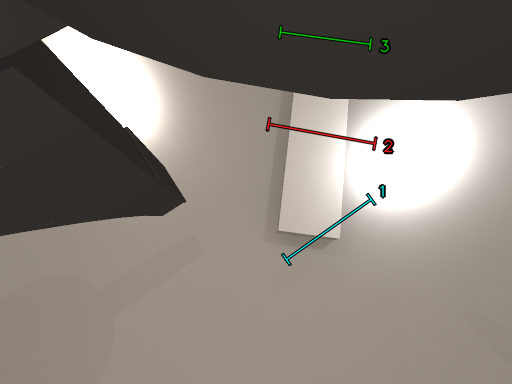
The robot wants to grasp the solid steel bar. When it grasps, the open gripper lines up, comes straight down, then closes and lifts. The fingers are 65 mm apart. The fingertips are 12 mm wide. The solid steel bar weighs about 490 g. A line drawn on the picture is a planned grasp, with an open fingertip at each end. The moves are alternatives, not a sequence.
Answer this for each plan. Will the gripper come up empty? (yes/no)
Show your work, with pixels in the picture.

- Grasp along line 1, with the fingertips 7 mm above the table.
Open fingertips: (286, 259) and (371, 199)
Way in: clear.
The fingers overlap it by 6 mm from their tips.
They meet a corner or a slope.
That's too steep for friction to hold.
Answer: yes

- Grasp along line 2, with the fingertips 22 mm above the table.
Open fingertips: (268, 124) and (374, 143)
Way in: clear.
Between the pads: nothing. They close 8 mm short of it.
Answer: yes
